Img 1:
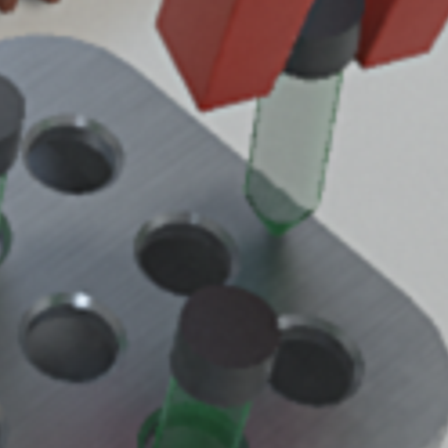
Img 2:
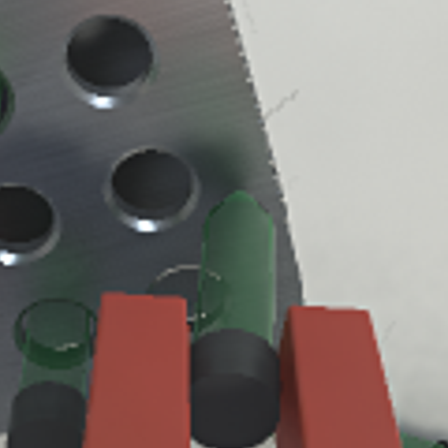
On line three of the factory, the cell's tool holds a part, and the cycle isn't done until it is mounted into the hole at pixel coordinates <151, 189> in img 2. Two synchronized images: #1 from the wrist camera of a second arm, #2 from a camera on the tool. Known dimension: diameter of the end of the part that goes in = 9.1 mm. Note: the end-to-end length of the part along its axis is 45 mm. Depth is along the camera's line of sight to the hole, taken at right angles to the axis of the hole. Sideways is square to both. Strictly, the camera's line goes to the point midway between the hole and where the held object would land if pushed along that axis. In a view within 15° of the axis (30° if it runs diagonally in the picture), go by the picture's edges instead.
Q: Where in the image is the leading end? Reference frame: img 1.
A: x=276, y=229
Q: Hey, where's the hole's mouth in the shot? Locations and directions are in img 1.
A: x=186, y=254
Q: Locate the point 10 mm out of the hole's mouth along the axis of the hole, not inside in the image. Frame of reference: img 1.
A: x=199, y=205
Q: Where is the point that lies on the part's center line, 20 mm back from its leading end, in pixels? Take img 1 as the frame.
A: x=292, y=133
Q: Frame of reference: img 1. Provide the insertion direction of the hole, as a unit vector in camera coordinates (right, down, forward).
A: [0.00, 0.68, 0.74]
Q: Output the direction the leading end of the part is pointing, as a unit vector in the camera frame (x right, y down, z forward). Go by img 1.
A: [0.10, 0.65, 0.76]
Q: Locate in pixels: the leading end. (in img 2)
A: x=240, y=197
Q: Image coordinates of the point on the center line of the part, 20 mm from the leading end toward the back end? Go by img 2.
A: x=236, y=280
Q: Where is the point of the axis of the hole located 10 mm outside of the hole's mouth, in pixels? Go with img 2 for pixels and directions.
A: x=152, y=228
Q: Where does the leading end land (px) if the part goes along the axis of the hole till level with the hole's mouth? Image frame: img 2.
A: x=239, y=196
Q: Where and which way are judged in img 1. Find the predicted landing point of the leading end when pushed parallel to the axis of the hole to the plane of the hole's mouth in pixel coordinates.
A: x=276, y=230
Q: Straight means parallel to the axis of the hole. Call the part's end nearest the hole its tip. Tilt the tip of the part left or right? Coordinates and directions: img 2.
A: Left
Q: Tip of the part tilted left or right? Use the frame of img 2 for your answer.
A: Right
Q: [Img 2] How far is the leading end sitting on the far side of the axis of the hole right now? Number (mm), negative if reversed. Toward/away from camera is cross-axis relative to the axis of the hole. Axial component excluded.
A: 2
